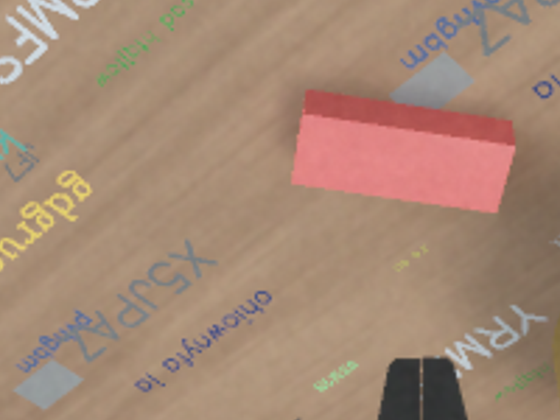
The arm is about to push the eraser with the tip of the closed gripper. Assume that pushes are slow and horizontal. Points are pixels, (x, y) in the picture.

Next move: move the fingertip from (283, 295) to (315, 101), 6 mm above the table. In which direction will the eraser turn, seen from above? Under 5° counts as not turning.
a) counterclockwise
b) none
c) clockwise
c
